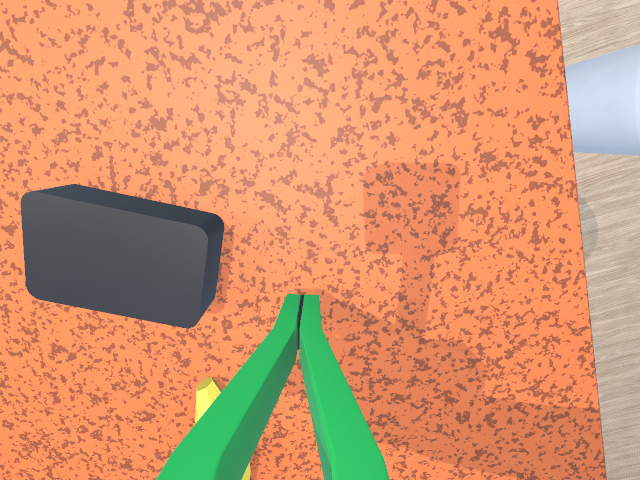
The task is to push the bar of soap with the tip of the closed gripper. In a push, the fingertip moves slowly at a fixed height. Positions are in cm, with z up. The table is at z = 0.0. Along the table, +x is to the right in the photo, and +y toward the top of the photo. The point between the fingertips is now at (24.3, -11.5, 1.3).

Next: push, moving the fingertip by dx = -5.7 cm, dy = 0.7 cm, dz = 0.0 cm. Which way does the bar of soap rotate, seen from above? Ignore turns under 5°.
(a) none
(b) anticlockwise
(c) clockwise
c
